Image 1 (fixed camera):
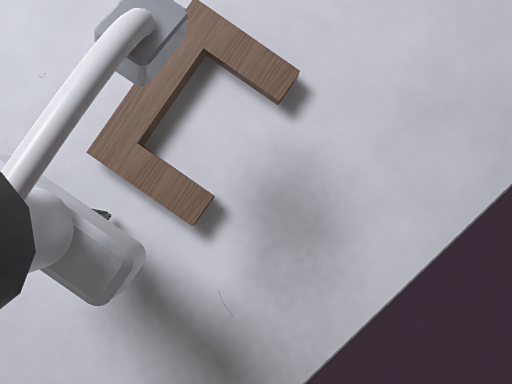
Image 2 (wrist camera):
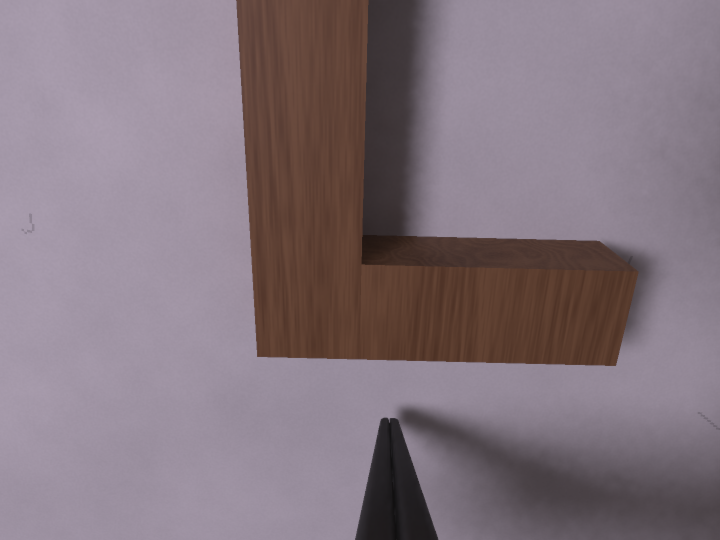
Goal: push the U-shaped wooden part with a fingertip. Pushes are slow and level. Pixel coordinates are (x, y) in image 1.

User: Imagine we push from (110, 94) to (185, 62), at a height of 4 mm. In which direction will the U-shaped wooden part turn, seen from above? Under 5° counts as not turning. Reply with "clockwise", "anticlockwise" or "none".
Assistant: clockwise
